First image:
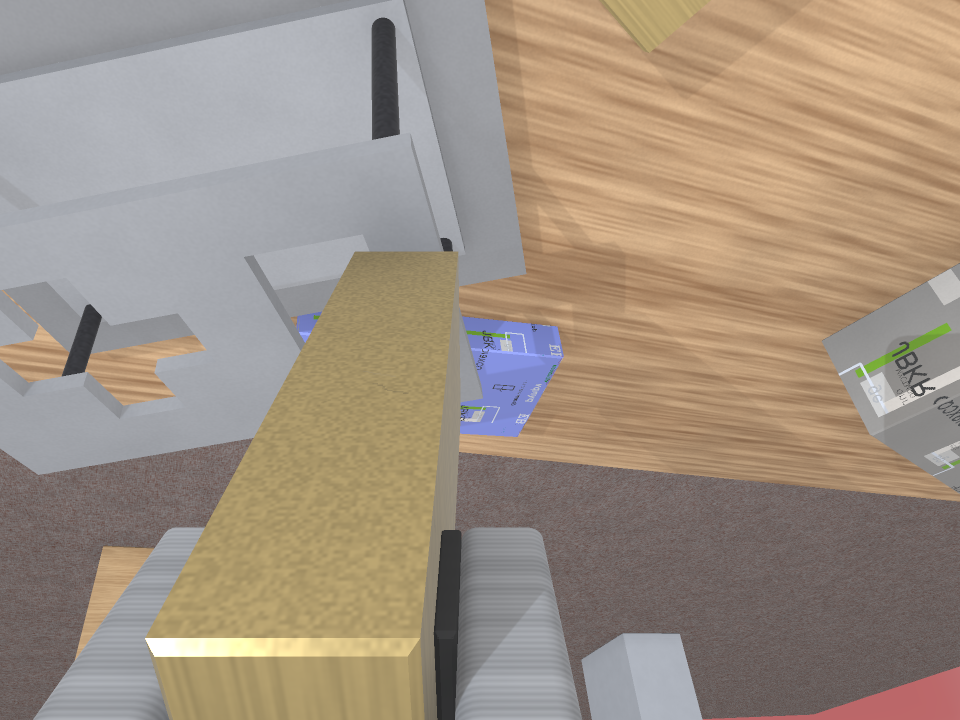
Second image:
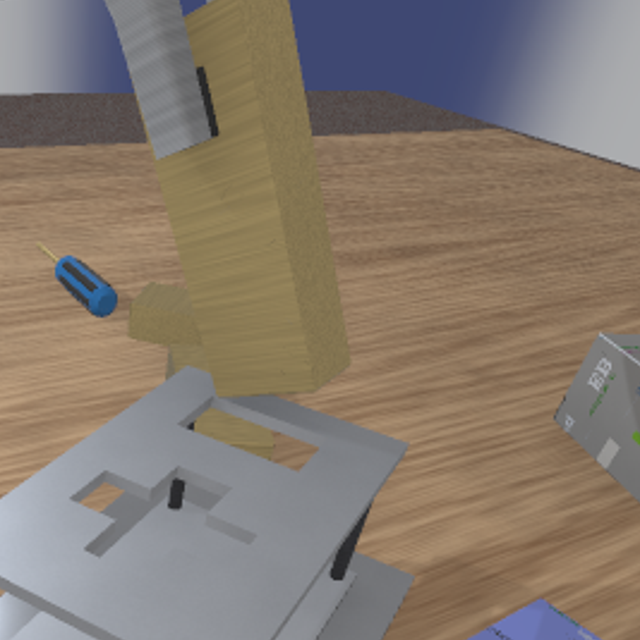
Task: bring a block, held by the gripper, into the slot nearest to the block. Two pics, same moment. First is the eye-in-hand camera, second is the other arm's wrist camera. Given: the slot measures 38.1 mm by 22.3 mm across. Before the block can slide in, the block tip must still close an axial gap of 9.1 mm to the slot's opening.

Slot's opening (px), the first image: (336, 313)
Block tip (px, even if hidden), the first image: (411, 336)
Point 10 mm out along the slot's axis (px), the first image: (335, 351)
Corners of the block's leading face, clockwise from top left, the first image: (360, 254), (454, 254), (456, 409), (372, 409)
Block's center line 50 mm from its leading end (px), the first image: (375, 497)
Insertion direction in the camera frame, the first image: [-0.10, -0.79, 0.61]
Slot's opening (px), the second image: (252, 431)
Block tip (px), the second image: (282, 383)
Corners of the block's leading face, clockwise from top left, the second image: (221, 398), (254, 375), (347, 367), (314, 392)
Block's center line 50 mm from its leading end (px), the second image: (240, 196)
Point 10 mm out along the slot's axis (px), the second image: (259, 399)
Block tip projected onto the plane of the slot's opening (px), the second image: (275, 411)
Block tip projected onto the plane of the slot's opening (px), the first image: (409, 301)
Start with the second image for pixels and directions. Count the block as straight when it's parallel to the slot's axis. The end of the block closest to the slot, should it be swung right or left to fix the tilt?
It should be swung left.
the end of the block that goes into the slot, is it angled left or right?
right
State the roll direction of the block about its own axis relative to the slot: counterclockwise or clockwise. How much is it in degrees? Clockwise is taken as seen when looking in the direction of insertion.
Clockwise, 10°
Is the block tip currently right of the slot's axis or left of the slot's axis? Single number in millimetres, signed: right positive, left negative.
5.2
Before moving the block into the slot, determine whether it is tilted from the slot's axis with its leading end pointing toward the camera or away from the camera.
Toward
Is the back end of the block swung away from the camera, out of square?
Yes
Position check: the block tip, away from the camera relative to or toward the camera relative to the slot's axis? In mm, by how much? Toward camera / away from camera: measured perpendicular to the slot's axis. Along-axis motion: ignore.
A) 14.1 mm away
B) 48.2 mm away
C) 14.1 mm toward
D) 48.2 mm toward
A
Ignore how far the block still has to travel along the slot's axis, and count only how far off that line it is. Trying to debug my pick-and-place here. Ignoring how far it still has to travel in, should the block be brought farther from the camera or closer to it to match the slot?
Closer
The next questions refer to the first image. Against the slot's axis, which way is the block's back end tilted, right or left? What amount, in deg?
Left, 8°
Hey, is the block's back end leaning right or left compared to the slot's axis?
Left
